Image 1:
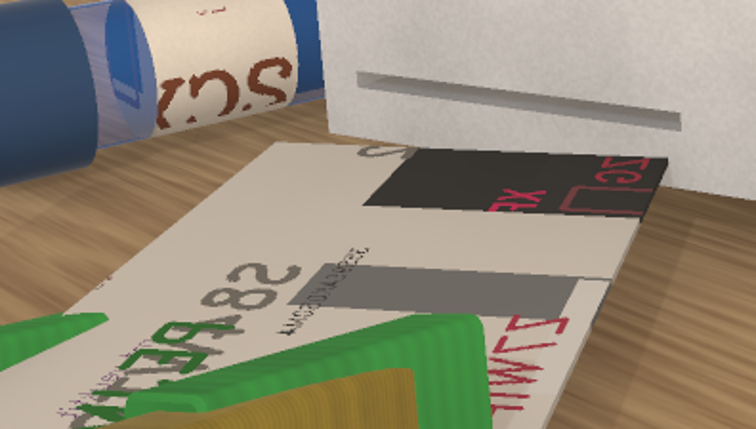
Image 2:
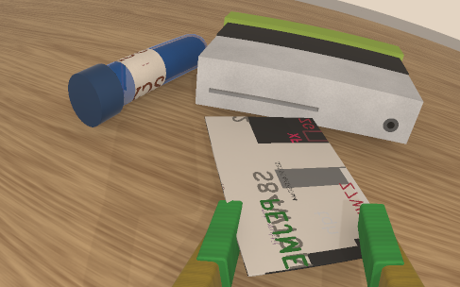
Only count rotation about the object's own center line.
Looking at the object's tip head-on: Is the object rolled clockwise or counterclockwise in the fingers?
counterclockwise
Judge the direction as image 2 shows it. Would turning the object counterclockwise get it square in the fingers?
yes
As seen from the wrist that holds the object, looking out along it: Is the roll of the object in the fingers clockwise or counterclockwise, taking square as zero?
clockwise
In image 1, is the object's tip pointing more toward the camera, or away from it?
away
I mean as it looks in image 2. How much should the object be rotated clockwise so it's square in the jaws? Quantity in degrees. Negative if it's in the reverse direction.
-13
